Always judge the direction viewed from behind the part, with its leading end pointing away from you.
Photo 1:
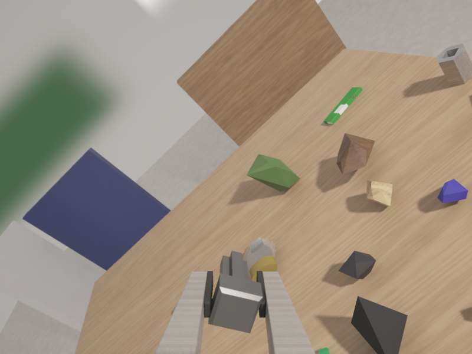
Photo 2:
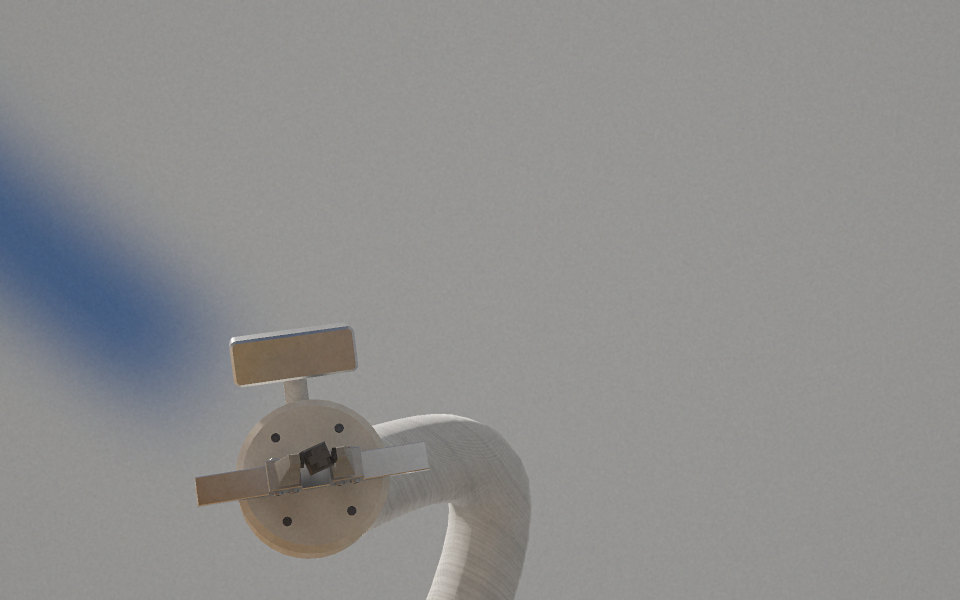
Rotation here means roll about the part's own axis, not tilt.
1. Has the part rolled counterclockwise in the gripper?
no

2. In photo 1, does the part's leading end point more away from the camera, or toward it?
away

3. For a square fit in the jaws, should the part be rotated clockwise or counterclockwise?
counterclockwise

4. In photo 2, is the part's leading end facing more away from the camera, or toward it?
toward
